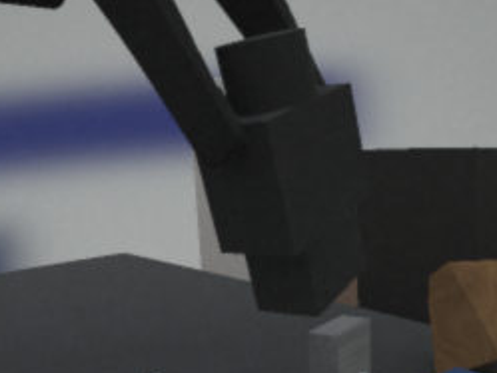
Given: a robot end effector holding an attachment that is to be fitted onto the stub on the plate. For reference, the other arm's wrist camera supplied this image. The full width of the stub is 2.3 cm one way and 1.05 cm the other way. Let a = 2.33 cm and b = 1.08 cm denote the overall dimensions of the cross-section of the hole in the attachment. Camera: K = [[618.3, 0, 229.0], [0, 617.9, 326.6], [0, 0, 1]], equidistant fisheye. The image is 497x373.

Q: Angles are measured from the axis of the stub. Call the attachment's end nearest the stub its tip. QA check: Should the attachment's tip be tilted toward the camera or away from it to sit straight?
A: The tip should be tilted 14° toward the camera.
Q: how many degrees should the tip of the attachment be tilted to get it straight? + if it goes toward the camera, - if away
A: +14°
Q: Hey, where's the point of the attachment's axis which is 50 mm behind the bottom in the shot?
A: [282, 135]
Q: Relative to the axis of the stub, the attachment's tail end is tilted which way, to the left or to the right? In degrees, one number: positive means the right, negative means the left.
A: -8
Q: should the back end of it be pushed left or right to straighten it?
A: right
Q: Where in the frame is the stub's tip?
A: [340, 325]
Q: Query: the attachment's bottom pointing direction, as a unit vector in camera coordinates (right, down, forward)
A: [0.23, 0.86, 0.46]
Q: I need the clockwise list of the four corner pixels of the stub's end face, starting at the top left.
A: [307, 332], [342, 315], [370, 318], [337, 336]
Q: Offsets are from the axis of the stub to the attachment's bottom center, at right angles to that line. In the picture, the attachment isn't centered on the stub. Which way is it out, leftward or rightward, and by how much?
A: Leftward, 8.1 mm
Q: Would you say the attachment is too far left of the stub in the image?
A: Yes
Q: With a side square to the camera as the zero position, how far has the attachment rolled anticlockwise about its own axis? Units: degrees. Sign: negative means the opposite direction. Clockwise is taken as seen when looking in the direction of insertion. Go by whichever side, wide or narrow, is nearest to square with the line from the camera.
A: -33
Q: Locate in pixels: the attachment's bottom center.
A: [313, 288]
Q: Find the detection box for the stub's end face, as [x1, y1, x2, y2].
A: [307, 315, 370, 336]
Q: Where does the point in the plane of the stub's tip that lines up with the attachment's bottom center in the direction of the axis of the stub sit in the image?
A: [315, 324]
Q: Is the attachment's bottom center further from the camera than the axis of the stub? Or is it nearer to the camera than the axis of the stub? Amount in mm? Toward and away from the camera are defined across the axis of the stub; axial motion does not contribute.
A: Can't tell exactly from this view: probably between 1.0 mm nearer and 9.0 mm further. I'd look again from closer, or from another side.
